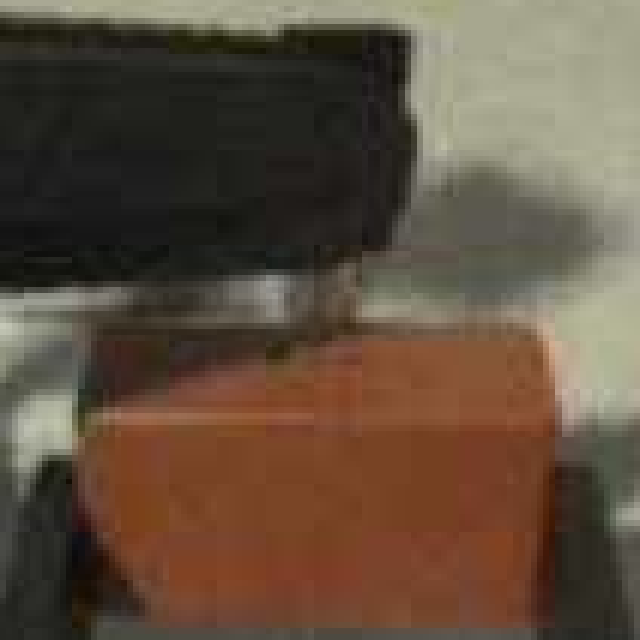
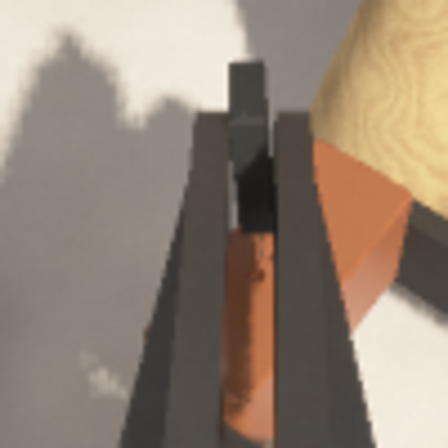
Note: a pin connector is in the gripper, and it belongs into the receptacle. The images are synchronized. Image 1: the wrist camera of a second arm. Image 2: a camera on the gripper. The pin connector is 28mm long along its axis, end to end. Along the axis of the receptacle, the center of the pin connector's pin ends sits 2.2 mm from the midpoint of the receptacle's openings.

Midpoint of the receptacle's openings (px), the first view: (317, 356)
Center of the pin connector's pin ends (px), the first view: (317, 322)
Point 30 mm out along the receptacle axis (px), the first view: (319, 46)
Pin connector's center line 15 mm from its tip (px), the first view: (333, 167)
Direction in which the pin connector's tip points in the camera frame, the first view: [-0.08, 0.88, 0.47]
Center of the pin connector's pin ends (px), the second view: (259, 238)
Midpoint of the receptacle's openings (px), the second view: (273, 255)
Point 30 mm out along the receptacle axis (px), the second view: (277, 122)
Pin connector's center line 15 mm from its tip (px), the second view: (253, 162)
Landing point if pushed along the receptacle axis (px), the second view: (259, 247)
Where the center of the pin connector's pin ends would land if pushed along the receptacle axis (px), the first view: (317, 343)

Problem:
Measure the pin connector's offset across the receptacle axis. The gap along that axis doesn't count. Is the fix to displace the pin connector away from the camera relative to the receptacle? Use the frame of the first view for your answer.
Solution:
No

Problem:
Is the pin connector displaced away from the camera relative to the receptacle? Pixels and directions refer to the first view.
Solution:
Yes

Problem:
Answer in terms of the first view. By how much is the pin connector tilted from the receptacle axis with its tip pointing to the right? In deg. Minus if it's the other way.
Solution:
-5

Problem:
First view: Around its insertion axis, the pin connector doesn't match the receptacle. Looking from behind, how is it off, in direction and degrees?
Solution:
Counter-clockwise by 36°

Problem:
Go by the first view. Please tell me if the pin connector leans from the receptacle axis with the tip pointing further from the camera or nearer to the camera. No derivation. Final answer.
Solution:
Nearer

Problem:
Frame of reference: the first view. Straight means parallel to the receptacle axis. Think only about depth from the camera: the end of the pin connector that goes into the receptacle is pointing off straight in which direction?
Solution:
Toward the camera

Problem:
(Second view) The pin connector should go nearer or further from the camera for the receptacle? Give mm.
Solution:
Nearer, 1 mm.

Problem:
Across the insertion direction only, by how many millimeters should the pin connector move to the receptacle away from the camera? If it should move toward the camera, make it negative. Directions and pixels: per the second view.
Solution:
-1 mm
